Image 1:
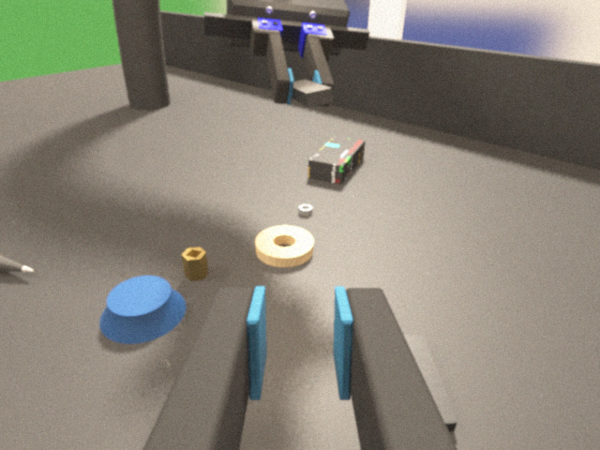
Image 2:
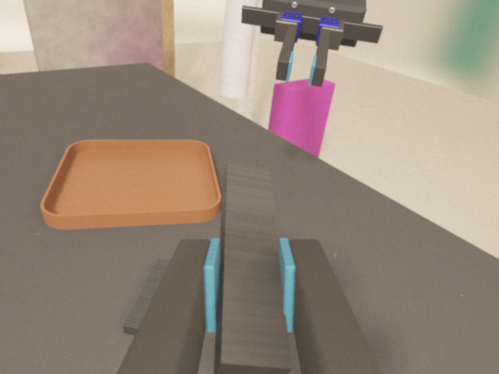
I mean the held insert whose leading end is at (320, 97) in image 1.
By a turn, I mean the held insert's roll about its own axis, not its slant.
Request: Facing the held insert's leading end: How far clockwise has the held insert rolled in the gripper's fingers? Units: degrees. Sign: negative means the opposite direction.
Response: -15
